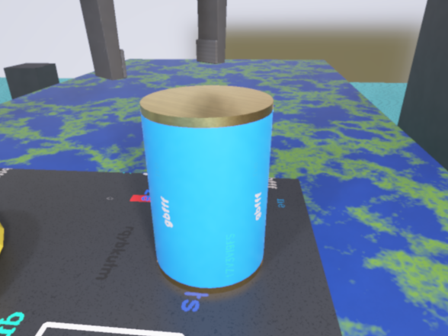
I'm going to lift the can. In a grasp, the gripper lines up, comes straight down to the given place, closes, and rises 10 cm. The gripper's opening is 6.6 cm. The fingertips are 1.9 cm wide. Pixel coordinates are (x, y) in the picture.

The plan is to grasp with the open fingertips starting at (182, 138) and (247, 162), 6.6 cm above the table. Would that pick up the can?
No.
